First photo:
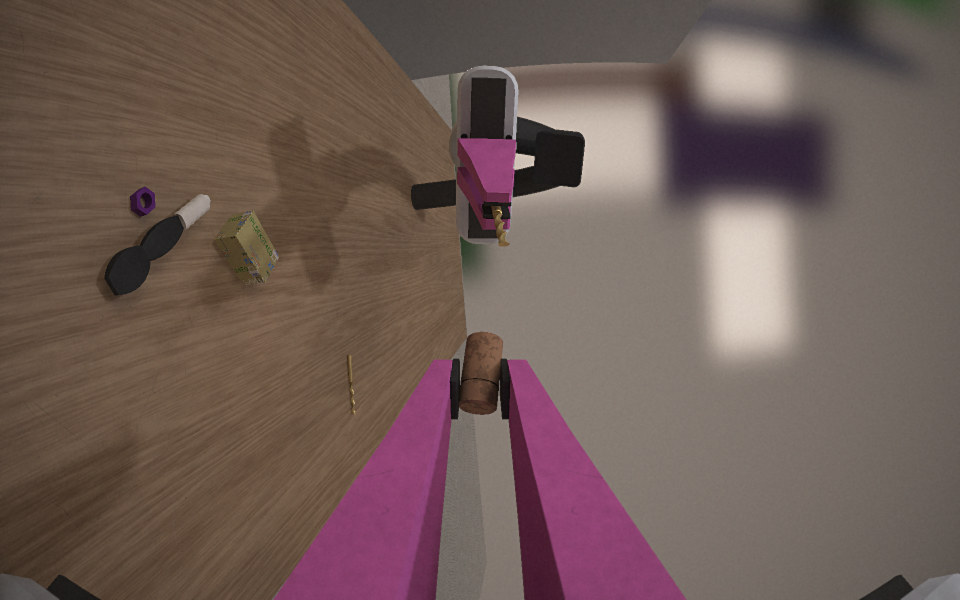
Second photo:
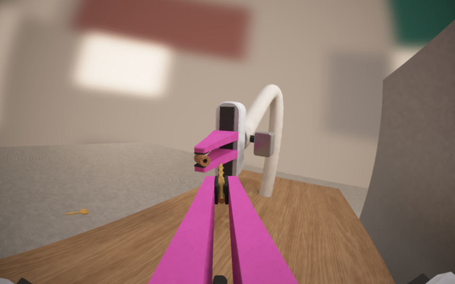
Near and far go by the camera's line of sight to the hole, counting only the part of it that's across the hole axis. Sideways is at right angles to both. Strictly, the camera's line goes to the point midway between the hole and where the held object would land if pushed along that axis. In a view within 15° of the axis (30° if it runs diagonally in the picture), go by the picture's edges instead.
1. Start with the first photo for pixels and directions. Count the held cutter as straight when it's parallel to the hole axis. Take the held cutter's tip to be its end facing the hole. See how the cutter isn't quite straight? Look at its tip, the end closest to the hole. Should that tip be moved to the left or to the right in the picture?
Left

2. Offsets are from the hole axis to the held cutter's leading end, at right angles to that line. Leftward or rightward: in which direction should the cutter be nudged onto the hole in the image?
Leftward

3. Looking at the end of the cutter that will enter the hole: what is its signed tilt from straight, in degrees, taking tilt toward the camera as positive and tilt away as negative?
24°

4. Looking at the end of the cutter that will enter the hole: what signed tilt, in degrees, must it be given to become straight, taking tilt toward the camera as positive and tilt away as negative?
-24°
